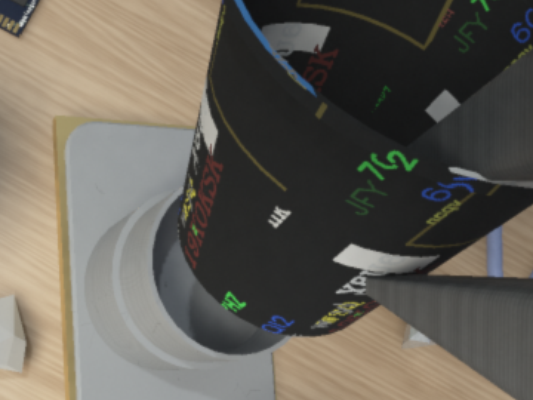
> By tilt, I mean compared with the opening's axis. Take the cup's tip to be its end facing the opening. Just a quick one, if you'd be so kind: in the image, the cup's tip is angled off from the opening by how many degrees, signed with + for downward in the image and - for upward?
+25°
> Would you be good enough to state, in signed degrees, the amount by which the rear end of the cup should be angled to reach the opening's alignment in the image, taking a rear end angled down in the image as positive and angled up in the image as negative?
+25°
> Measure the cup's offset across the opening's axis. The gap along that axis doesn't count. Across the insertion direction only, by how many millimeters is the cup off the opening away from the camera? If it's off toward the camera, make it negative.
-7 mm
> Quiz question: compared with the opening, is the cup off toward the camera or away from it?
Toward it
